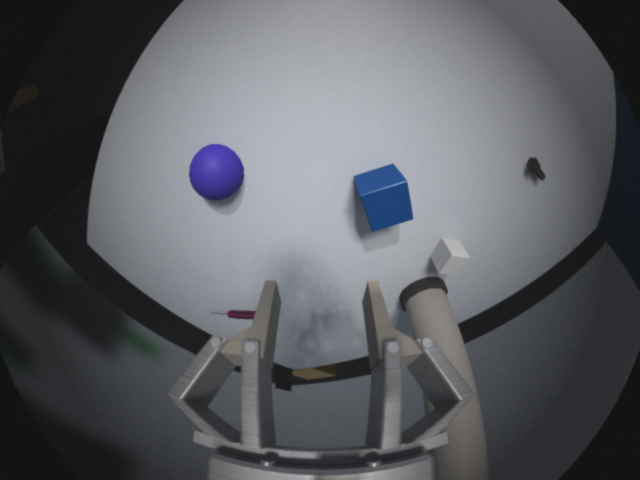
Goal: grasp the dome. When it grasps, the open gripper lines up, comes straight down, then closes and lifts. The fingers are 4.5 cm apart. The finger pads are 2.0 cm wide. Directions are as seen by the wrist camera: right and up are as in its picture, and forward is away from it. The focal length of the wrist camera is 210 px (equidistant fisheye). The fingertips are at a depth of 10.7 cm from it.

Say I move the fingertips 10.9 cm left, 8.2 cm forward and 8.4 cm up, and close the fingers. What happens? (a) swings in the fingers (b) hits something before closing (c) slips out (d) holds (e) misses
b
